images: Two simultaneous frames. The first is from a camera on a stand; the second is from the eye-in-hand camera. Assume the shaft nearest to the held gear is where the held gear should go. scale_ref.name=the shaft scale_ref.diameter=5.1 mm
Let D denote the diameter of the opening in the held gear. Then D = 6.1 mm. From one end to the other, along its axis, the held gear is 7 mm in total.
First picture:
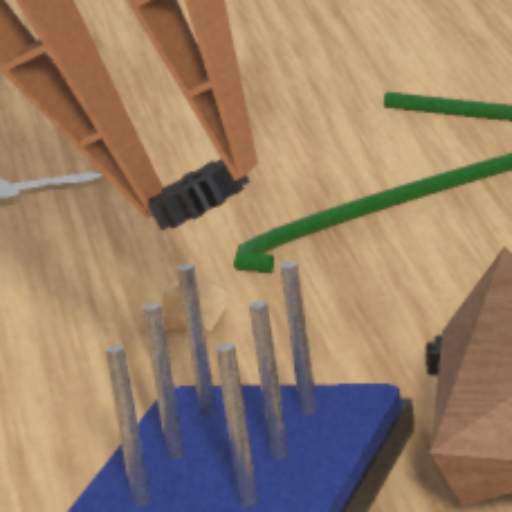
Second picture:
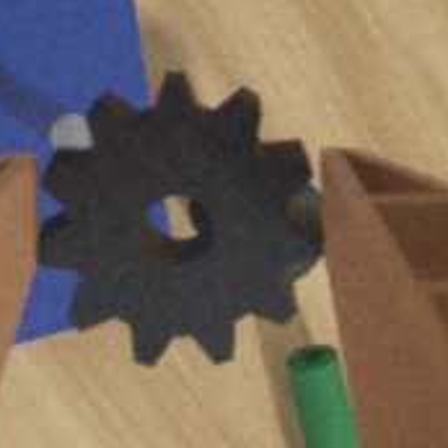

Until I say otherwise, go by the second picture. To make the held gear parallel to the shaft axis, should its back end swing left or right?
Right

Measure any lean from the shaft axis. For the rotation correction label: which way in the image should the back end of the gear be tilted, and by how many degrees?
Right, 21°

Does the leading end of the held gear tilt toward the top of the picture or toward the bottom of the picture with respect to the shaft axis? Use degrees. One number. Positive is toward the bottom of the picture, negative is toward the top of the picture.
-3

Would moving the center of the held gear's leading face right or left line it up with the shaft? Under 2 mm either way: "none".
none
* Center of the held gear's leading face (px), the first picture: [205, 205]
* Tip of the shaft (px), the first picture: [225, 346]
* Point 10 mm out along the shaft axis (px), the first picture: [219, 310]
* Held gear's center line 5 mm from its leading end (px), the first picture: [195, 187]
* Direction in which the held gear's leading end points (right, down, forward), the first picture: [0.45, 0.81, 0.38]
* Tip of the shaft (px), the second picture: [71, 135]
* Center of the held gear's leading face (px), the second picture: [180, 206]
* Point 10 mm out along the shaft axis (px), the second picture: [94, 150]
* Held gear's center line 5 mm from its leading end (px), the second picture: [179, 223]
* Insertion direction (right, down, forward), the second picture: [-0.35, -0.07, 0.93]
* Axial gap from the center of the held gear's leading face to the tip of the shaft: 37.8 mm
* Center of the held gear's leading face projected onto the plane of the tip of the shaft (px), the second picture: [75, 135]
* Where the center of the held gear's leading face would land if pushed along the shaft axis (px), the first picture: [226, 347]
